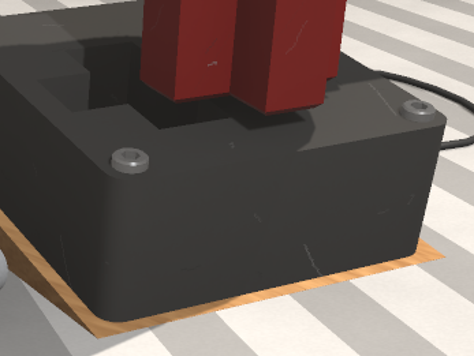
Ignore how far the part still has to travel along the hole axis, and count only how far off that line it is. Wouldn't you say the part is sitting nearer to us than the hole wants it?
Yes

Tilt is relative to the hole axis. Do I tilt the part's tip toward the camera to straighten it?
No.

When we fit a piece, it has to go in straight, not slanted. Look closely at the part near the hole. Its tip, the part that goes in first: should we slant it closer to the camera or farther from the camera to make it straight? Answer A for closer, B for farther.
B

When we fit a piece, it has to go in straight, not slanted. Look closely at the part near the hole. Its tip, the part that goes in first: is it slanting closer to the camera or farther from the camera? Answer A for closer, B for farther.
A

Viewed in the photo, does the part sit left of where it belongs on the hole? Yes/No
No

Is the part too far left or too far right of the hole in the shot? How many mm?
Right, 18.5 mm

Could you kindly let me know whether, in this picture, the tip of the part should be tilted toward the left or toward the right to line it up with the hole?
The tip should be tilted toward the left.

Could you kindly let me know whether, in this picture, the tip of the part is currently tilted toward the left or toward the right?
The tip is tilted toward the right.

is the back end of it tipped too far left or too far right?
left
